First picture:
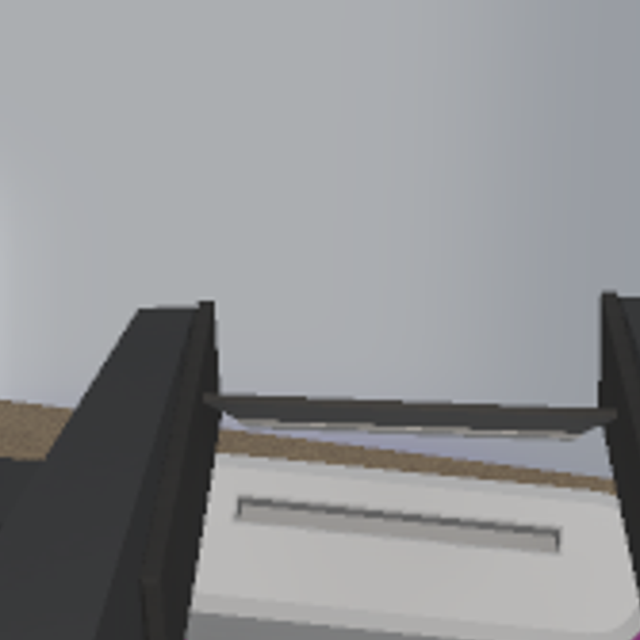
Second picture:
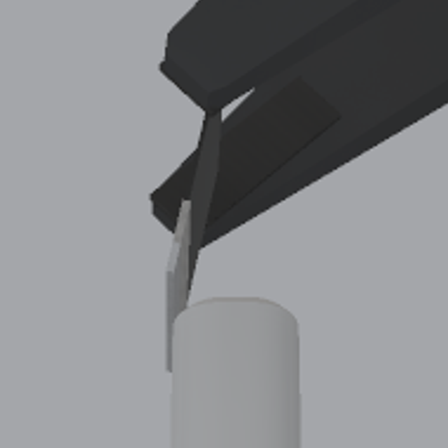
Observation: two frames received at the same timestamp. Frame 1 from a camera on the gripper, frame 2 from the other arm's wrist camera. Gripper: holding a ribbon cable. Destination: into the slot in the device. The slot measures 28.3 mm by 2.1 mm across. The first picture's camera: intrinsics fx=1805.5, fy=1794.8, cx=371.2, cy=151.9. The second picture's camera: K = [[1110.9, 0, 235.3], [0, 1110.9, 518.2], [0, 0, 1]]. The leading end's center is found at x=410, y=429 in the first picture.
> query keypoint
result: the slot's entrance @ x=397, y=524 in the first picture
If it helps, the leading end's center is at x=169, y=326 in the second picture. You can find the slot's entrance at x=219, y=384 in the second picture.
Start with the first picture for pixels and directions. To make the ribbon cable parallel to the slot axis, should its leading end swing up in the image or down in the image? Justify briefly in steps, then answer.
Leading end at x=410, y=429
30 mm back along its center line: x=409, y=409
If it were straight, that would be at x=417, y=329
The difference has a component of 78.1 px down in the image
At about 14.12 px/mm, that's 78.1 / 14.12 = 5.5 mm
Its rear end leans asin(5.5 / 30) = 11° that way, so its leading end points up in the image
Answer: down
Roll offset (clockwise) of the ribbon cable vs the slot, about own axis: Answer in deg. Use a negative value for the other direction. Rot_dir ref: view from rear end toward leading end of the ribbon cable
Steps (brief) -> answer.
Across its leading end, its midline runs from x=252, y=422 to x=569, y=435
Matched to the slot, that would run from x=252, y=413 to x=568, y=444
So it's rolled about 3° counterclockwise
Answer: -3
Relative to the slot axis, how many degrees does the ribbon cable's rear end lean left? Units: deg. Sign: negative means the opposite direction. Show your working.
Leading end at x=410, y=429
30 mm back along its center line: x=409, y=409
If it were straight, that would be at x=417, y=329
The difference has a component of 8.2 px left
At about 14.6 px/mm, that's 8.2 / 14.6 = 0.6 mm
Its rear end leans asin(0.6 / 30) = 1° that way, so its leading end points right
Answer: 1
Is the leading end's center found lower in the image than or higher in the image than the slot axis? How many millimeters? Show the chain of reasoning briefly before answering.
Leading end at x=410, y=429, slot at x=397, y=524
Gap along the axis ≈ 8.6 mm
Pushed straight in, it lands at x=408, y=451
Its miss has a component of 72.8 px up in the image
Scale that way ≈ 11.26 px/mm
Offset = 72.8 / 11.26 = 6.5 mm
Answer: 6.5 mm higher
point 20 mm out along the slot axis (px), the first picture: x=400, y=477
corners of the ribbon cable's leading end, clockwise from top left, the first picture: x=252, y=417, x=569, y=429, x=569, y=441, x=251, y=428
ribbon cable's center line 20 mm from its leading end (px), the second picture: x=199, y=197
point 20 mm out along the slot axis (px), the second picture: x=220, y=248
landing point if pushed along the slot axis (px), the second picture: x=168, y=385
